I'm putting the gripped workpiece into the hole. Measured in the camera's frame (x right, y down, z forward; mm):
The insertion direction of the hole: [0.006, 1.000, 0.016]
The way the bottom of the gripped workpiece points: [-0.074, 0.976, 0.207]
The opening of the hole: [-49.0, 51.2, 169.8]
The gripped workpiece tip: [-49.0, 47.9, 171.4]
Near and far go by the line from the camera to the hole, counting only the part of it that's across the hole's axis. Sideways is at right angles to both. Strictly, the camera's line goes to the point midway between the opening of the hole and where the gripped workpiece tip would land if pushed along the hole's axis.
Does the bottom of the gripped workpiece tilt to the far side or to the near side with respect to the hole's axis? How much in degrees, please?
Far side, 12 deg
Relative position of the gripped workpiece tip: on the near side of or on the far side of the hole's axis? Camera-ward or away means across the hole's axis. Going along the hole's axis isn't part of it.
Far side
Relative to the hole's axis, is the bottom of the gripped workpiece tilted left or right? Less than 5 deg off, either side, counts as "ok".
ok
